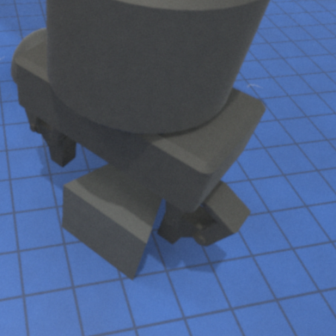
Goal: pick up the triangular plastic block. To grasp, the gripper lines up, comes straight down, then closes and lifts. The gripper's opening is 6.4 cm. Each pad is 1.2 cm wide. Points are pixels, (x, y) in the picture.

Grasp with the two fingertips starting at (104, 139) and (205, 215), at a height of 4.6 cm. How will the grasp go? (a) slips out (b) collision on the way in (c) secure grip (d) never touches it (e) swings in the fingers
d
